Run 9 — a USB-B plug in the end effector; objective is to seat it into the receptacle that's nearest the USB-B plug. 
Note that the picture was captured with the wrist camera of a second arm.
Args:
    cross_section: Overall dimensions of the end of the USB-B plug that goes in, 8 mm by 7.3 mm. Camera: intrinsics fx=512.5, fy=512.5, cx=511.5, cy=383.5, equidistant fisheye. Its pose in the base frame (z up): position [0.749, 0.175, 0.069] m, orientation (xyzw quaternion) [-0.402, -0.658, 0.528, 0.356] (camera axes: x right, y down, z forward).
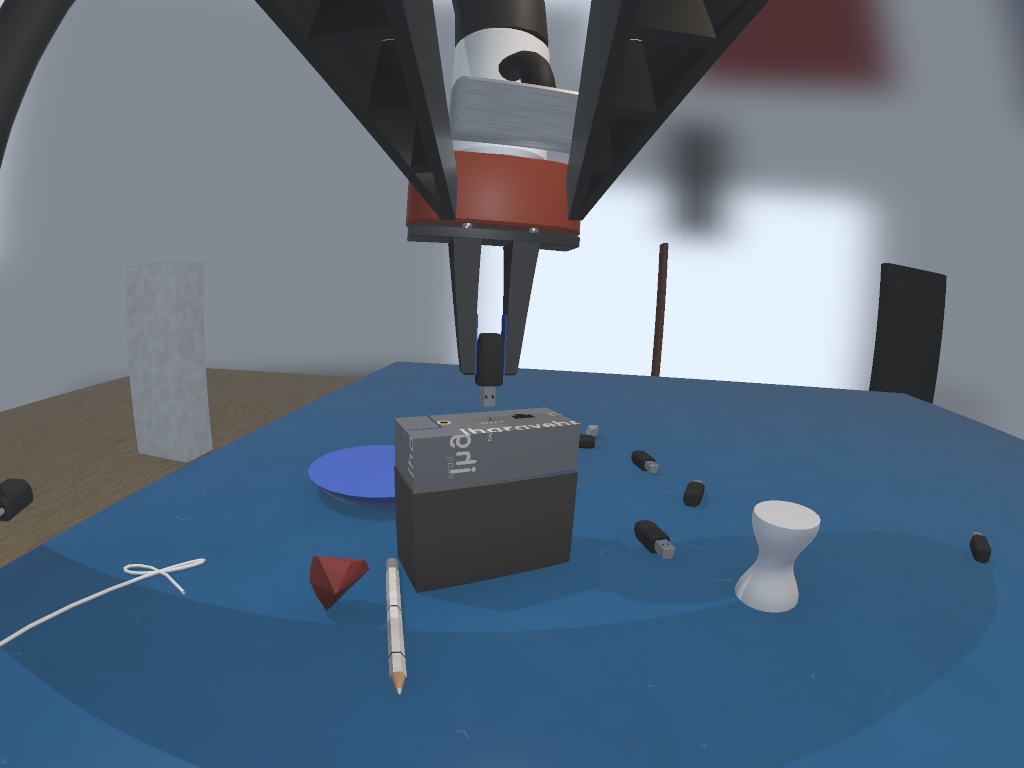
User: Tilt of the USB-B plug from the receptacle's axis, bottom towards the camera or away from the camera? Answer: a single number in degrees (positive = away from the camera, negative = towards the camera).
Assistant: 3
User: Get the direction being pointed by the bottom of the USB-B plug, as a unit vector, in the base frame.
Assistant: [-0.05, -0.03, -1.00]
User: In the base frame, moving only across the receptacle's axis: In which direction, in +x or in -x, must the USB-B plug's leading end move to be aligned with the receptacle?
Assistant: +x
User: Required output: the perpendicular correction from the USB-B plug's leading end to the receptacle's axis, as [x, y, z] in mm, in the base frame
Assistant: [3.9, 0.3, 0.0]
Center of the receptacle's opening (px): (484, 419)
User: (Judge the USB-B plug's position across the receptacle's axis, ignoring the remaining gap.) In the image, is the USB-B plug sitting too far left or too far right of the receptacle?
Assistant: Right
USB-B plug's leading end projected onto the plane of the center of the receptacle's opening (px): (487, 417)
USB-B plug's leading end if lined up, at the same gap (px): (484, 406)
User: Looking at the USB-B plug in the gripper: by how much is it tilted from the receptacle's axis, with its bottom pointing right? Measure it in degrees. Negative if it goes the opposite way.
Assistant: 0
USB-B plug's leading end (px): (487, 405)
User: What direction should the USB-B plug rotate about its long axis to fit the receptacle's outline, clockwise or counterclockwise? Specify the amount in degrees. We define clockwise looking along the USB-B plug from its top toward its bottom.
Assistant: Unclear from this view: somewhere between 1 degree counterclockwise and 32 degrees counterclockwise. A closer look or another angle would help.
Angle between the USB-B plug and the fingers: 7 degrees
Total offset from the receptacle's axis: 3.9 mm
